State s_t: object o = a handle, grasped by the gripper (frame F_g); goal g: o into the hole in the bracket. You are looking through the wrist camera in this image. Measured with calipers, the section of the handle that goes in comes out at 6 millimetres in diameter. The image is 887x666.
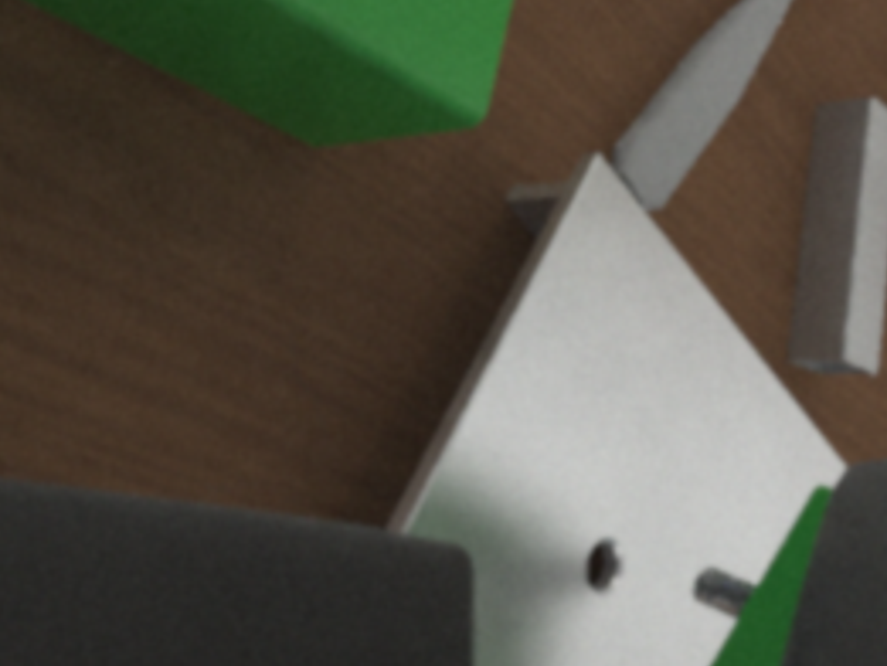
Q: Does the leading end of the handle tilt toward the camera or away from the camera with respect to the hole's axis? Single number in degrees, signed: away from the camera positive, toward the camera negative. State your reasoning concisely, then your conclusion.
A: Leading end at (704, 583)
10 mm back along its center line: (754, 605)
If it were straight, that would be at (759, 589)
The difference has a component of 0.9 px toward the camera
At about 3.66 px/mm, that's 0.9 / 3.66 = 0.2 mm
Its rear end leans asin(0.2 / 10) = 1° that way, so its leading end points away from the camera
Final answer: +1
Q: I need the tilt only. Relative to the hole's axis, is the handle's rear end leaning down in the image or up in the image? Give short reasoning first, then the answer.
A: Leading end at (704, 583)
10 mm back along its center line: (754, 605)
If it were straight, that would be at (759, 589)
The difference has a component of 16.4 px down in the image
At about 6.88 px/mm, that's 16.4 / 6.88 = 2.4 mm
Its rear end leans asin(2.4 / 10) = 14° that way, so its leading end points up in the image
Final answer: Down
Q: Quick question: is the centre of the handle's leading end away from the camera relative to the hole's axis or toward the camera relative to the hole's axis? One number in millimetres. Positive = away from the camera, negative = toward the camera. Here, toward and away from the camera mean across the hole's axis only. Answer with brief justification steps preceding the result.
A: Leading end at (704, 583), hole at (605, 566)
Gap along the axis ≈ 11.5 mm
Pushed straight in, it lands at (644, 577)
Its miss has a component of 40.3 px away from the camera
Scale that way ≈ 4.14 px/mm
Offset = 40.3 / 4.14 = 9.7 mm
Final answer: +9.7
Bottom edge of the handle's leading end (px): (698, 602)
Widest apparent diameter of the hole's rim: 50 px
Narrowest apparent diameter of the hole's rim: 32 px
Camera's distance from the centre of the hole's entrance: 19.4 cm
